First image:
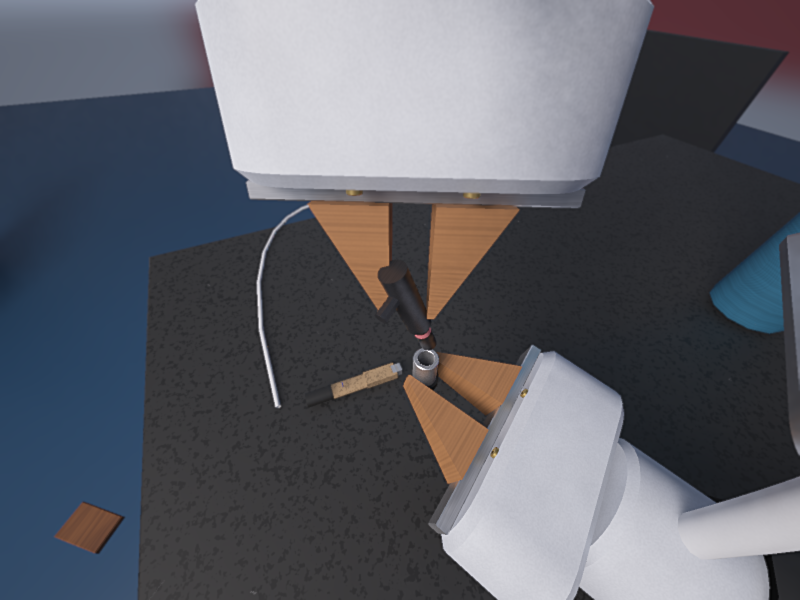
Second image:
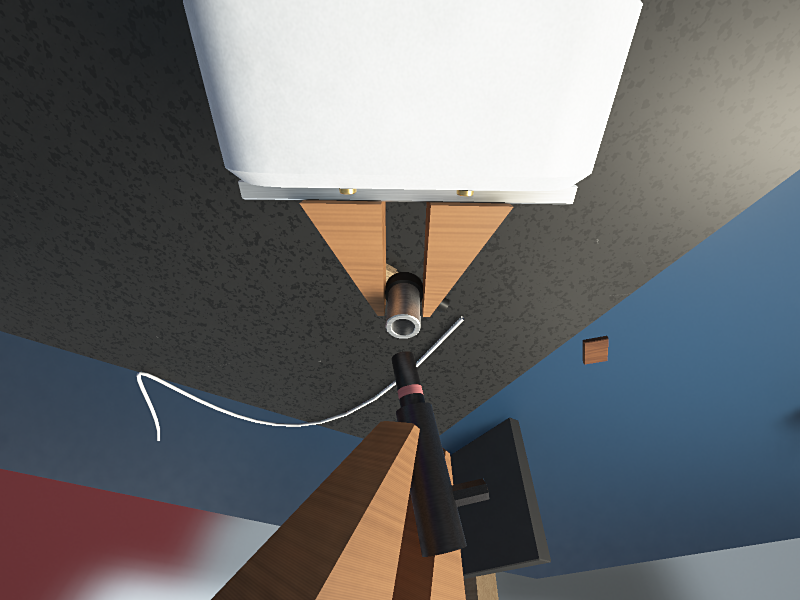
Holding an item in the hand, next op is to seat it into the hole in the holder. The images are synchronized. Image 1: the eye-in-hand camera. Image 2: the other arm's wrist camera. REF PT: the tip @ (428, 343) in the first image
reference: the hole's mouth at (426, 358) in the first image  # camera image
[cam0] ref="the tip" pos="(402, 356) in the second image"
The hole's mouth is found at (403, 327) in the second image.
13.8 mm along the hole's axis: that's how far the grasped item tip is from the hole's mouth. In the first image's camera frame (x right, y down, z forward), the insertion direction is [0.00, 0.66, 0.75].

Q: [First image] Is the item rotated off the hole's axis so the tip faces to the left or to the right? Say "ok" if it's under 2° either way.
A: right
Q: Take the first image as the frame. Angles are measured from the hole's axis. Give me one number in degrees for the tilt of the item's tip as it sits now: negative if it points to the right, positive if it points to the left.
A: -18°
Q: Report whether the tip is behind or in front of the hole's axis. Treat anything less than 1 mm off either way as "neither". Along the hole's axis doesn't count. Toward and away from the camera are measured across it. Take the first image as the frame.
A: neither
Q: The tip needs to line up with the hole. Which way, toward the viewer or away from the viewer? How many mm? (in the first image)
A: away, 0.3 mm
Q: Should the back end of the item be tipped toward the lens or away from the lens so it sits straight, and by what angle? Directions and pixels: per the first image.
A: Away from the lens, 6°
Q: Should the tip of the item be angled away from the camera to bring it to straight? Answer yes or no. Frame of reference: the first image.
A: no
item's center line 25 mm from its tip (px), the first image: (413, 314)
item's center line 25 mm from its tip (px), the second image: (419, 434)
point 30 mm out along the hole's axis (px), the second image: (400, 400)
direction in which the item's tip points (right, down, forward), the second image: [-0.19, -0.80, 0.57]
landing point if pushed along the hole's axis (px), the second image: (403, 326)
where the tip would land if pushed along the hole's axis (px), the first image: (426, 358)
